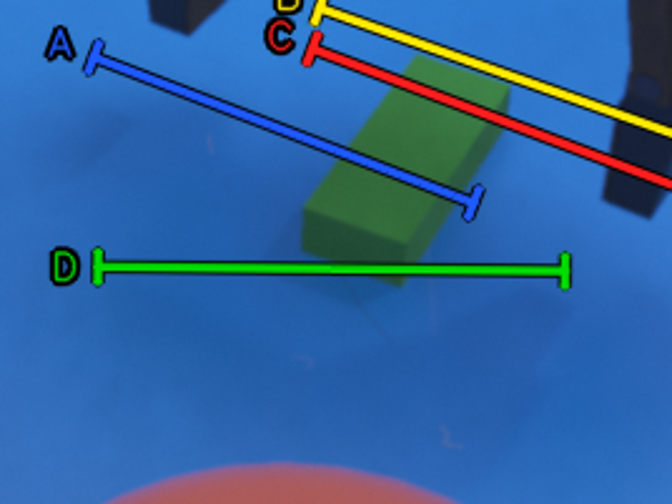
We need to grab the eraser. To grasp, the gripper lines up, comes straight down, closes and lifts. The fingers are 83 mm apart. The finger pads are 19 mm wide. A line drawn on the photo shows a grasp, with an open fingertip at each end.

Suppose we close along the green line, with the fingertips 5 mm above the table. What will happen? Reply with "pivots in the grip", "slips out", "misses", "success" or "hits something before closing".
slips out
